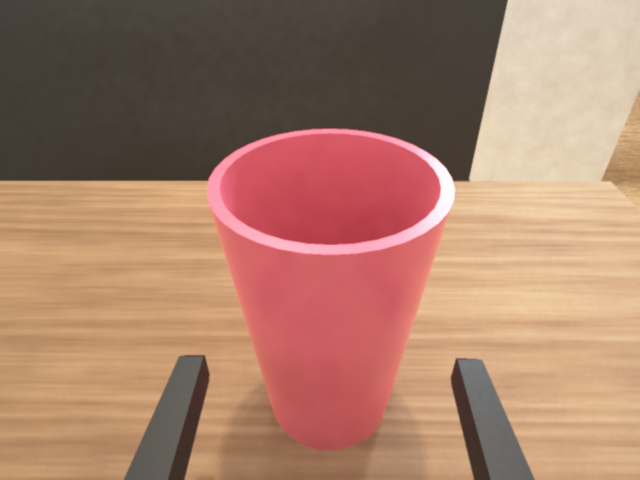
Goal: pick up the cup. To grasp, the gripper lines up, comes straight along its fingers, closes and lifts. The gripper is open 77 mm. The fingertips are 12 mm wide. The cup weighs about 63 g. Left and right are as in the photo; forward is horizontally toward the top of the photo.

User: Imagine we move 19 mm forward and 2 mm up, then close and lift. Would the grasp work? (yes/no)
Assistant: yes
